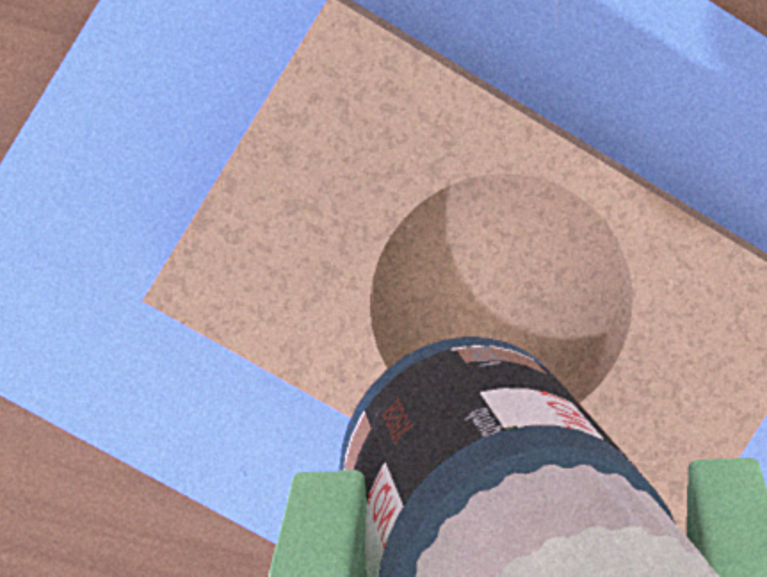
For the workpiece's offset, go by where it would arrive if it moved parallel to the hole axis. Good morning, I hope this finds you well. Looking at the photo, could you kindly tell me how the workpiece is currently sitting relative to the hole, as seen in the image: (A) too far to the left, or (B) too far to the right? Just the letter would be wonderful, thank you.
A

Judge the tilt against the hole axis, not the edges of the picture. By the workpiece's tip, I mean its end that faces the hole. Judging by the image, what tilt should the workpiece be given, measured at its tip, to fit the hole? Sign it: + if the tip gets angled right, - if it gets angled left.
11°

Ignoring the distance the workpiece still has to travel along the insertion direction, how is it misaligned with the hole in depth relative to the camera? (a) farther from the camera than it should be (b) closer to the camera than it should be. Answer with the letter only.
a
